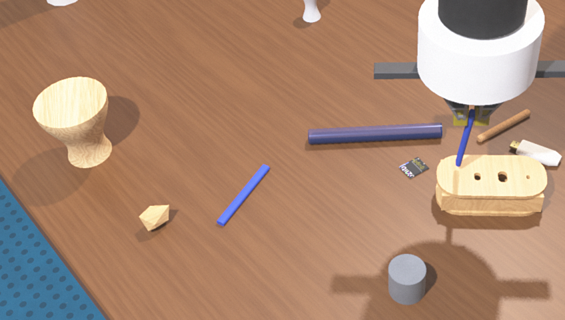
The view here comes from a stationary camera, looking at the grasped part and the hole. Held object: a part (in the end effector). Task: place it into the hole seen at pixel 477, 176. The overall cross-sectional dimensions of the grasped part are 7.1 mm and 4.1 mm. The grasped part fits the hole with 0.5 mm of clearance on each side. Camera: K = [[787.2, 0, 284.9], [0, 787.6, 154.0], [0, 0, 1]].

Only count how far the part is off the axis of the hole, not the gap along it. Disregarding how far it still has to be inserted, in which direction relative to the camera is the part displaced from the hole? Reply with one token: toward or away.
away

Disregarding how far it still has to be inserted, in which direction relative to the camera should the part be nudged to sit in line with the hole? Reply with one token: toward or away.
toward

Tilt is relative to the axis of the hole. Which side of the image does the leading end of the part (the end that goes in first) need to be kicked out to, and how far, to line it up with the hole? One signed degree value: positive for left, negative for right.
-6°

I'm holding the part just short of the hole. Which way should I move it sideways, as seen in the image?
Right.

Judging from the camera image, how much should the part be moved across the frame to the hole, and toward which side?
15.1 mm toward the right

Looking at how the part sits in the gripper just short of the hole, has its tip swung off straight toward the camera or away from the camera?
Its tip has swung 11° away from the camera.

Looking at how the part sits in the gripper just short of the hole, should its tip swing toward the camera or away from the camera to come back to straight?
Its tip should swing 11° toward the camera.
